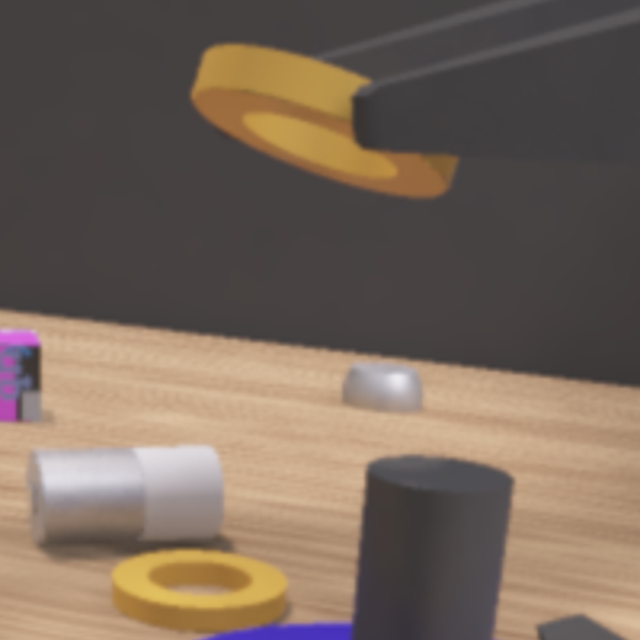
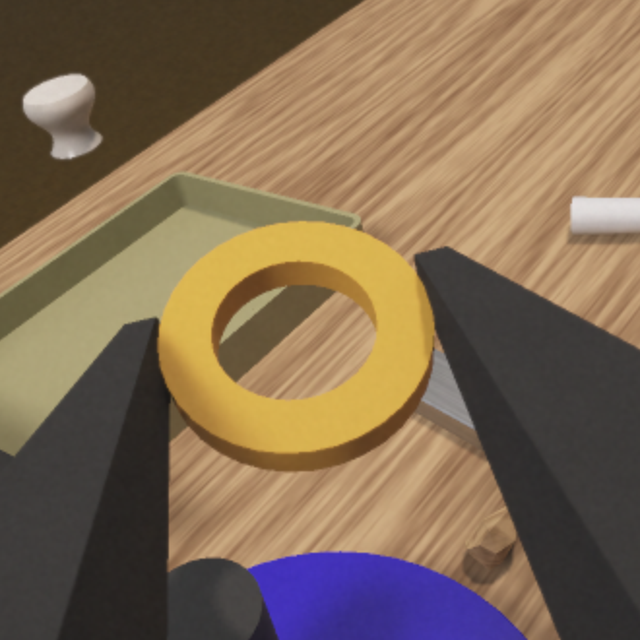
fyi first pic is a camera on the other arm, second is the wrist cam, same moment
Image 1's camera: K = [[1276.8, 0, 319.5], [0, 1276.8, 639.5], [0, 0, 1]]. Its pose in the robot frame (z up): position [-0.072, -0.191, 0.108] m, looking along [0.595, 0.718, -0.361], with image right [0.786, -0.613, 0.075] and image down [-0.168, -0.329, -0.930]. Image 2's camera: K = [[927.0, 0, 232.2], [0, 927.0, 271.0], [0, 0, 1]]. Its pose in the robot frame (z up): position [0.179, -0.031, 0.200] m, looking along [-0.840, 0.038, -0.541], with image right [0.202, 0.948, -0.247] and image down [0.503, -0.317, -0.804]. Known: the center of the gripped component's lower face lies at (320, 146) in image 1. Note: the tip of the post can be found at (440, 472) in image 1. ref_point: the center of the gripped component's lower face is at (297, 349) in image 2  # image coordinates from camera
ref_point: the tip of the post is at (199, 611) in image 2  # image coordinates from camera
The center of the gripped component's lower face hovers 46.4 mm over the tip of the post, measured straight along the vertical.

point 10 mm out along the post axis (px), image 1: (447, 409)
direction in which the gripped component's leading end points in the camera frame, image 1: [-0.31, 0.94, 0.14]
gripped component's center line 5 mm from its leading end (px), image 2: (294, 332)
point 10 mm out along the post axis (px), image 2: (184, 576)
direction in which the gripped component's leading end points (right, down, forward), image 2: [0.16, 0.61, 0.78]
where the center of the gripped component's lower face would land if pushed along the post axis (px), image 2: (349, 537)
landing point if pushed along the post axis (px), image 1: (300, 433)
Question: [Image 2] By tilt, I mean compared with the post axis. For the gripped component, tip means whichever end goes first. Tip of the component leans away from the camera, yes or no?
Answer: Yes
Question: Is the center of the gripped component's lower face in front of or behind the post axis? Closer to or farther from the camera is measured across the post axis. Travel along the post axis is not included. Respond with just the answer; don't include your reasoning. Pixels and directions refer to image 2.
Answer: behind
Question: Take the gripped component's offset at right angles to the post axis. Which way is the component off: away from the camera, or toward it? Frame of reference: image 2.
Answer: away
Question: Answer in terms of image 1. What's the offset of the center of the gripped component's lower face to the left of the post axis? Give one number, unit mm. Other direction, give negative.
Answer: +23.5
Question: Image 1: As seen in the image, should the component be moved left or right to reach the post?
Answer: Right
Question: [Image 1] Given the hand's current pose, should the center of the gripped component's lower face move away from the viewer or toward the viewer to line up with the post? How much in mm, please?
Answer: toward, 19.9 mm
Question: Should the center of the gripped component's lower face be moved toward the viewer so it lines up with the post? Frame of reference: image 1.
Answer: yes
